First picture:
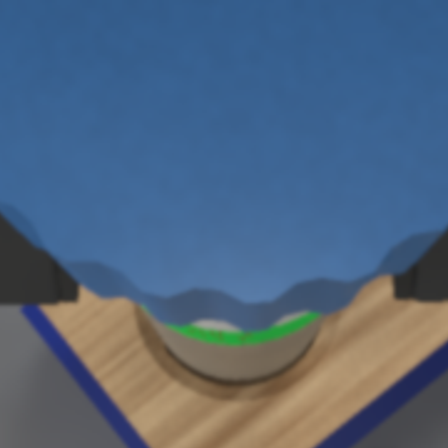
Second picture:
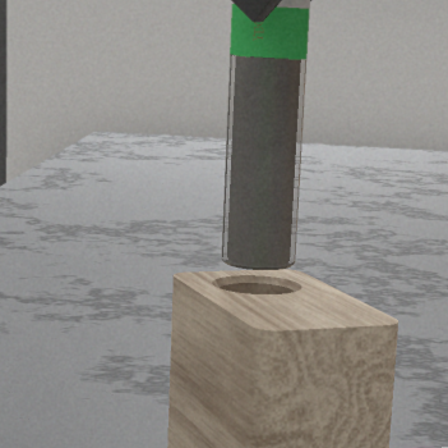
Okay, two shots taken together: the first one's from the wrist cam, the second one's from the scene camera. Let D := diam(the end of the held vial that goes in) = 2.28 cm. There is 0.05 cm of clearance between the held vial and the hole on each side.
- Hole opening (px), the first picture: (237, 296)
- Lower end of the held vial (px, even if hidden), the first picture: (237, 290)
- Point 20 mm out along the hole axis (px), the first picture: (237, 278)
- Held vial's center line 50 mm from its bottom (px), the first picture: (236, 232)
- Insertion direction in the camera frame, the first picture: [0.02, 0.06, 1.00]
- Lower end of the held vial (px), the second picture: (258, 263)
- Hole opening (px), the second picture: (257, 284)
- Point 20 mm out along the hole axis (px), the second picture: (260, 220)
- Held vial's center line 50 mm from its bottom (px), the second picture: (266, 98)
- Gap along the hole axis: 6.6 mm
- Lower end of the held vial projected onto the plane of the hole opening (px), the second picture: (257, 284)
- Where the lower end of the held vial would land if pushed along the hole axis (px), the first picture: (237, 296)
